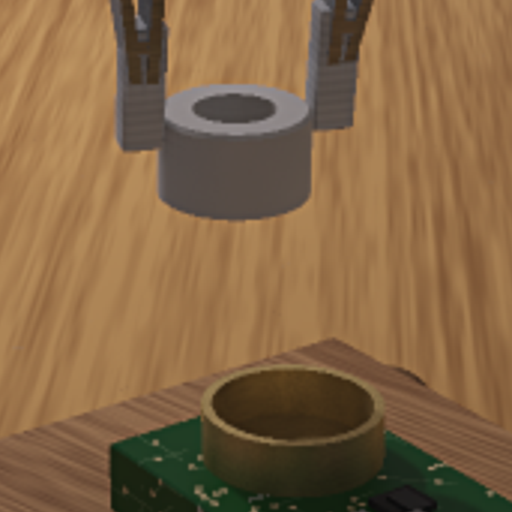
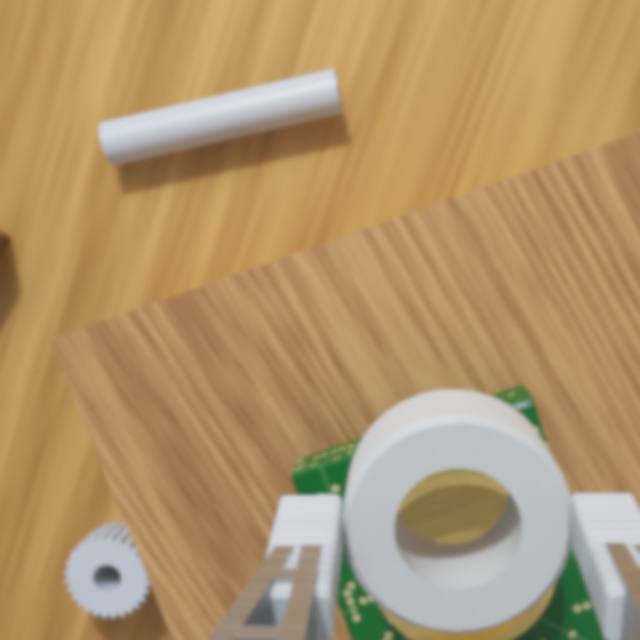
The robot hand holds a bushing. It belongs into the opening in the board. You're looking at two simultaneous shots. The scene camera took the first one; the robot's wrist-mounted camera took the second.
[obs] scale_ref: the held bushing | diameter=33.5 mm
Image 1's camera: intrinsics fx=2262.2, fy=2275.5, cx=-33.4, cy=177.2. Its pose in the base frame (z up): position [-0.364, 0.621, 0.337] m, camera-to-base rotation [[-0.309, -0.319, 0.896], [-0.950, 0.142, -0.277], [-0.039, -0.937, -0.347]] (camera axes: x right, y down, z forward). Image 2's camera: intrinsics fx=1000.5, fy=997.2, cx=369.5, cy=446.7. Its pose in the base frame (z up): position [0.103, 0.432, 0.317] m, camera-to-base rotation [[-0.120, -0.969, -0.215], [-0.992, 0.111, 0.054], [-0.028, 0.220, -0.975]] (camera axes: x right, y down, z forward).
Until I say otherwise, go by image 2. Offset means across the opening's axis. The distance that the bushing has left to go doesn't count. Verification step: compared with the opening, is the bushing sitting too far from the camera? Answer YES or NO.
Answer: NO
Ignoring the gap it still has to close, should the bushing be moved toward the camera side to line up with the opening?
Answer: No
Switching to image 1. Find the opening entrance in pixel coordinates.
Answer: (292, 403)
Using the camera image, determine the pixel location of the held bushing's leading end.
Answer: (233, 190)
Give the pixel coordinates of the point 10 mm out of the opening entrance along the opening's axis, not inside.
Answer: (293, 360)
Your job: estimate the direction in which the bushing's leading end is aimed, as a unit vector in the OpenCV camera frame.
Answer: [0.03, 0.93, 0.38]
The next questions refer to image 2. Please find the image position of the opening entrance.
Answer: (462, 565)
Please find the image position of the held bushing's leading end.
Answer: (451, 490)
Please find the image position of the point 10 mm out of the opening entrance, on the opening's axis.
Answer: (466, 582)
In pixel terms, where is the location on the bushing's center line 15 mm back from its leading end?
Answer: (456, 520)
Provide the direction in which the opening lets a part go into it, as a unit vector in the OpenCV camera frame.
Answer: [0.03, -0.22, 0.98]
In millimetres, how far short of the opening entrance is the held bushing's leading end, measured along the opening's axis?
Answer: 39.5 mm
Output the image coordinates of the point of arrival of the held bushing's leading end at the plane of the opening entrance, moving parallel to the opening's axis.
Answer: (441, 439)
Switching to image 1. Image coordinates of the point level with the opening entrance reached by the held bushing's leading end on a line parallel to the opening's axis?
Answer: (233, 355)
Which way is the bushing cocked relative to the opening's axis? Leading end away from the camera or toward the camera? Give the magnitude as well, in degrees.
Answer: away, 2 degrees
